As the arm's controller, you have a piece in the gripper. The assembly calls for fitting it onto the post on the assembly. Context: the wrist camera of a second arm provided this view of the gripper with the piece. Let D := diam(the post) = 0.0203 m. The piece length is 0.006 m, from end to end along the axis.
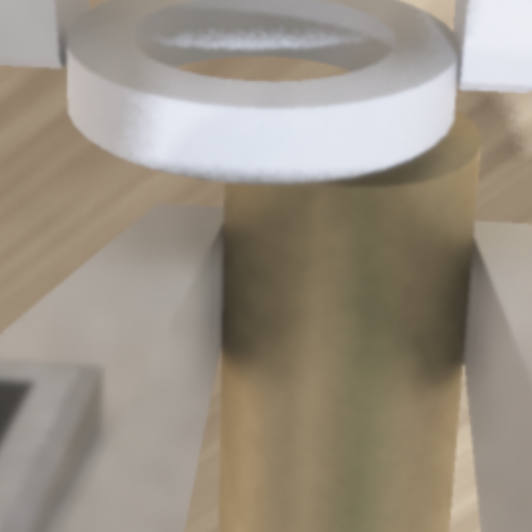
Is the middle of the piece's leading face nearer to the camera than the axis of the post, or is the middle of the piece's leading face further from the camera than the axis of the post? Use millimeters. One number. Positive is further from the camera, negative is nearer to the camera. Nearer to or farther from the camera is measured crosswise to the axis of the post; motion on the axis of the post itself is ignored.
2
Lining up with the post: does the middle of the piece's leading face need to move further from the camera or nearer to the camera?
nearer
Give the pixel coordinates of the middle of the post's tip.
(353, 129)
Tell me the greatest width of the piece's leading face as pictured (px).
385
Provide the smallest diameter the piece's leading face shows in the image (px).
147
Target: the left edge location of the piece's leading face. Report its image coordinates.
(71, 93)
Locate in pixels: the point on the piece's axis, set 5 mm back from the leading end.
(264, 42)
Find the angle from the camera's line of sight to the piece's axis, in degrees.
68
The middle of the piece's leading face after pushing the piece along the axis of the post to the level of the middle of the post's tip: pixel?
(262, 115)
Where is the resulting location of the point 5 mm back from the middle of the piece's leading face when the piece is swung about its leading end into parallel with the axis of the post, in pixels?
(264, 42)
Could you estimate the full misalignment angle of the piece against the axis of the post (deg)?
0
